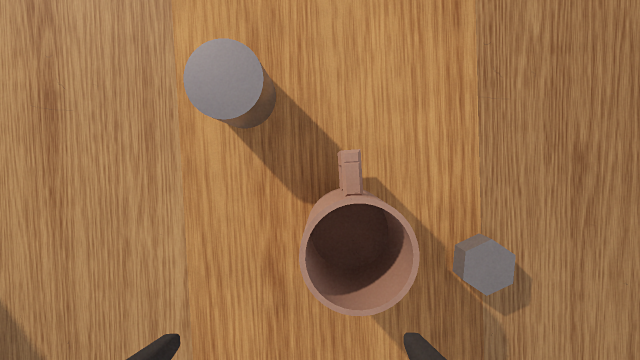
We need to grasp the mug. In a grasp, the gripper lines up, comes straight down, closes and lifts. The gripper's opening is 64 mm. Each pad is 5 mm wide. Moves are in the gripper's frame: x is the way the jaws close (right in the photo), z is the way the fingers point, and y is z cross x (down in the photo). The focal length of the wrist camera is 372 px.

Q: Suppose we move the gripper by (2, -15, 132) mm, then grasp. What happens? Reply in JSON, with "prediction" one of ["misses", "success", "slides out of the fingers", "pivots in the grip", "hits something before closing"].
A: {"prediction": "success"}
